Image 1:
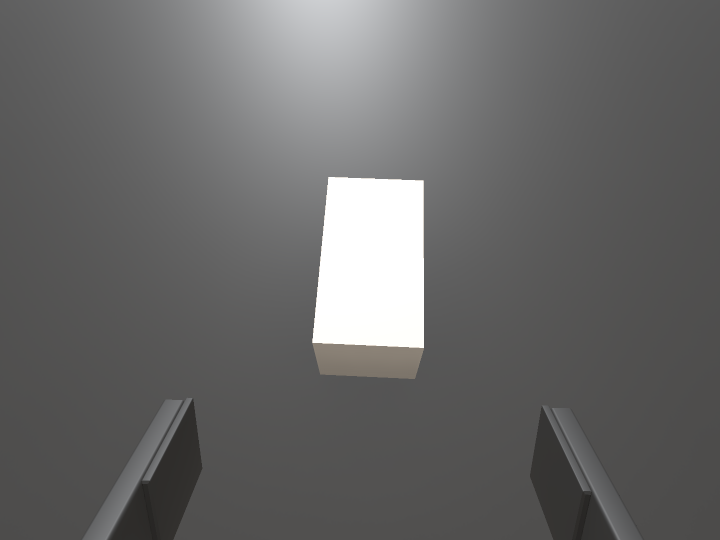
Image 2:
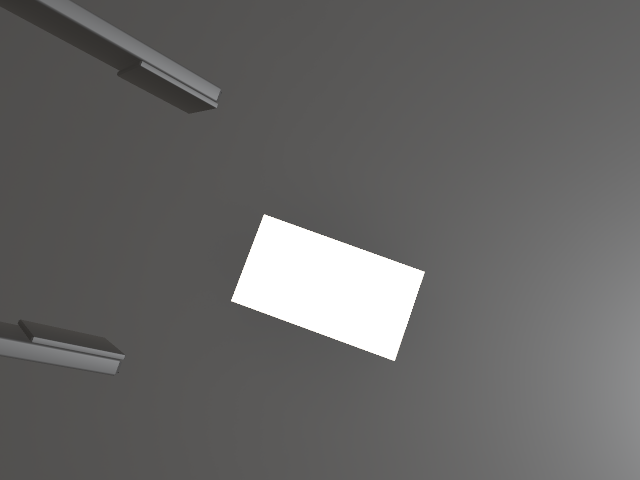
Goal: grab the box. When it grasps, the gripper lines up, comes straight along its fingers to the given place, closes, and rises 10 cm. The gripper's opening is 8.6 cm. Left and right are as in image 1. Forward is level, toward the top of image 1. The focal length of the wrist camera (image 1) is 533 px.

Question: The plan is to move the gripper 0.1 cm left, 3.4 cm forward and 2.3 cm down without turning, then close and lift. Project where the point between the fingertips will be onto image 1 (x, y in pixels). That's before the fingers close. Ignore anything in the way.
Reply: (362, 341)

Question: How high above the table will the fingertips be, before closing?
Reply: 2.5 cm

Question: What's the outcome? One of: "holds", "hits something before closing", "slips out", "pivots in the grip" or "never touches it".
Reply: holds

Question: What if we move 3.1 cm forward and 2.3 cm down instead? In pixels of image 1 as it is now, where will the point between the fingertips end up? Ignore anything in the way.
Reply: (365, 351)

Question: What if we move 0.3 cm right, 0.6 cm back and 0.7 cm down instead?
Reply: (378, 465)
